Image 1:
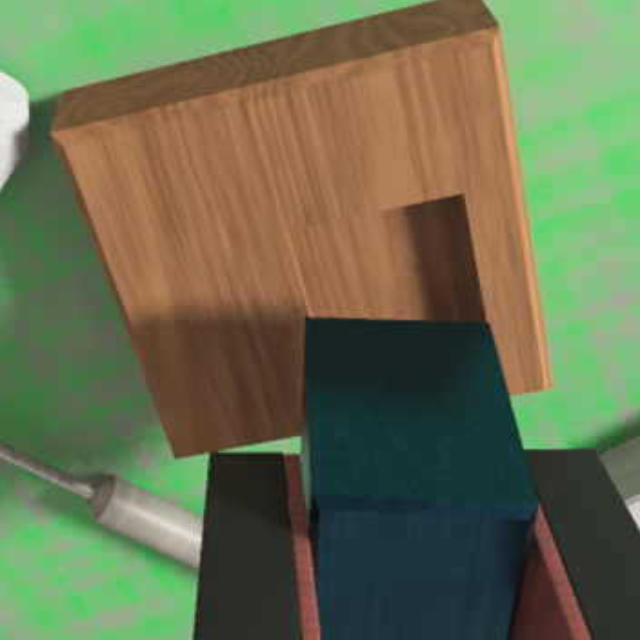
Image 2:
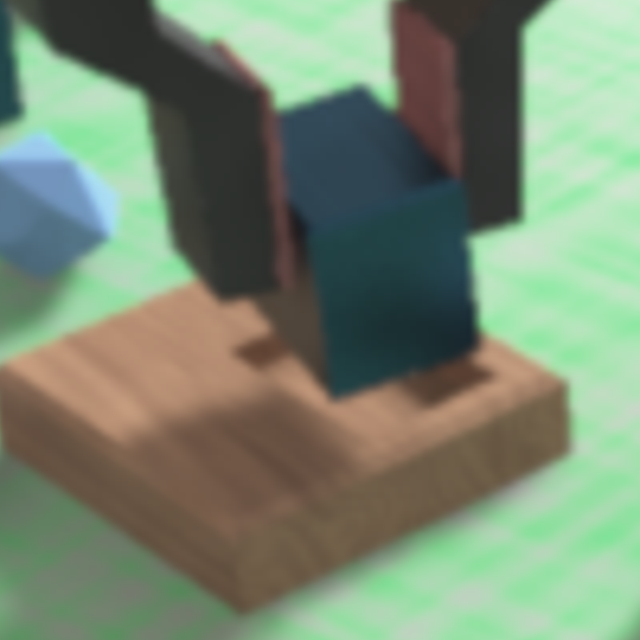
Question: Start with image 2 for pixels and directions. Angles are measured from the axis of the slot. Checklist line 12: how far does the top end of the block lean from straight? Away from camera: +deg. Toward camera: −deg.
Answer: -3°
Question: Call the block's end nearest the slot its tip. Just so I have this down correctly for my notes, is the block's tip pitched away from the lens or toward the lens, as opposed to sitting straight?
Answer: Away
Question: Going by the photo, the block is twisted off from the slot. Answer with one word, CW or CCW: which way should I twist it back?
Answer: CCW
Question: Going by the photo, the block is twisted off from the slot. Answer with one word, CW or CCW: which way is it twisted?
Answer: CW
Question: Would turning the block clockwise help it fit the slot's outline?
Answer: No.
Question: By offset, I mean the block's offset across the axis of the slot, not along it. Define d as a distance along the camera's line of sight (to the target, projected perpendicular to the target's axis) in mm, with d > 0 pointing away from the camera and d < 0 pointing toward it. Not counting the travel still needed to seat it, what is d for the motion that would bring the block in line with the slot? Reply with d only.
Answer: 8
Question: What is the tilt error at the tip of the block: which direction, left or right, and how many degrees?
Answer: Right, 3°
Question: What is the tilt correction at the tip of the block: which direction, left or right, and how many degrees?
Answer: Left, 3°
